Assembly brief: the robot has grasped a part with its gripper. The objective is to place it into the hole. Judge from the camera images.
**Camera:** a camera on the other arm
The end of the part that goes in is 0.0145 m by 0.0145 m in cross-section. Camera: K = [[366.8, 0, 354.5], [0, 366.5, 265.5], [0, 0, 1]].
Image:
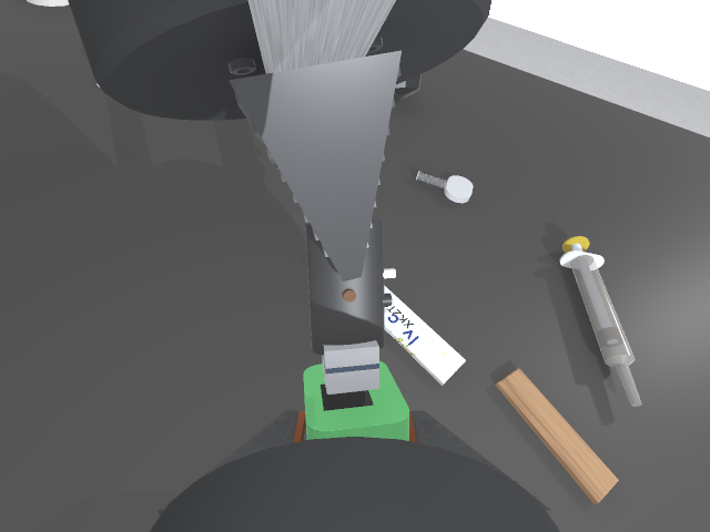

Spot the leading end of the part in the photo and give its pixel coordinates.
(349, 379)
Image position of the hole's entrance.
(345, 394)
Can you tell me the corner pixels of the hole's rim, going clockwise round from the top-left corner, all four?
(320, 384), (364, 379), (373, 405), (323, 411)
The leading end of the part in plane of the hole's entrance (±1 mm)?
no
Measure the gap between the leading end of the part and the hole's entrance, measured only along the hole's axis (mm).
9 mm
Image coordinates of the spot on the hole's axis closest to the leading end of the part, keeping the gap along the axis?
(344, 367)
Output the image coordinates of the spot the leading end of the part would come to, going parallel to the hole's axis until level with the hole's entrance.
(350, 407)
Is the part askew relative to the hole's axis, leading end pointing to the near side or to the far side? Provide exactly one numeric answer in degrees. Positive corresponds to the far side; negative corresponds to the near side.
0
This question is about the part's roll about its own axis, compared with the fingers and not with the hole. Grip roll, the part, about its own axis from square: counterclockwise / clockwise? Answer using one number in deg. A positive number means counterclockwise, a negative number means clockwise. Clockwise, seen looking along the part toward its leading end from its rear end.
0
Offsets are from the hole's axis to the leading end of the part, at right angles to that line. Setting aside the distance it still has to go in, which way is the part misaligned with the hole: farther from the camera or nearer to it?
Nearer
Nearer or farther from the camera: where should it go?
farther
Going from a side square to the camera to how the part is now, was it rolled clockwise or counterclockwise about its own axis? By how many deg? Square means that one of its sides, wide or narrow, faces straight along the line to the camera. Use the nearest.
counterclockwise, 8 deg
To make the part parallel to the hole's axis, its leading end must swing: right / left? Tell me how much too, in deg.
0 deg
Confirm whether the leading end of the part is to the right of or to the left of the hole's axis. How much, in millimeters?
right, 1 mm
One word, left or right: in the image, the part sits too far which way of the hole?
right
